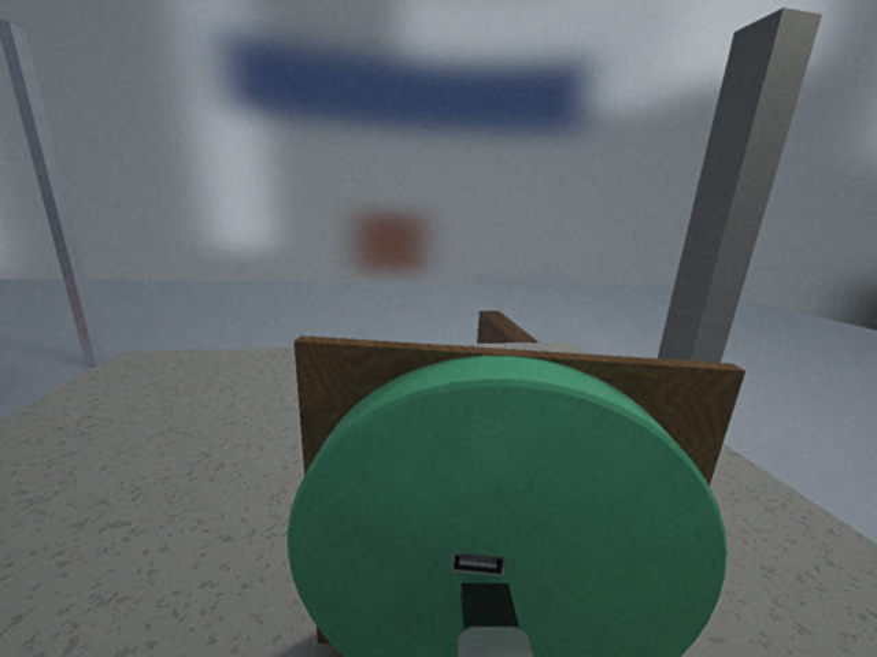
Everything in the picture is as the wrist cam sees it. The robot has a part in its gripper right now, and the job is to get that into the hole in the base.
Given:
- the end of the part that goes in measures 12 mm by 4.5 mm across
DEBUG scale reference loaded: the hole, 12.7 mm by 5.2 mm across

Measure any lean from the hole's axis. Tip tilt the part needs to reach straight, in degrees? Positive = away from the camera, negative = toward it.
-4°
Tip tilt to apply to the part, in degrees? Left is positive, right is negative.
-6°
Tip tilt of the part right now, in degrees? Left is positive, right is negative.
+6°
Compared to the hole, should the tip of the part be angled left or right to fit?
Right.
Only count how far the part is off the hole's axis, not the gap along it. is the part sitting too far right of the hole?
yes
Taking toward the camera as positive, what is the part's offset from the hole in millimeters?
-2.9 mm
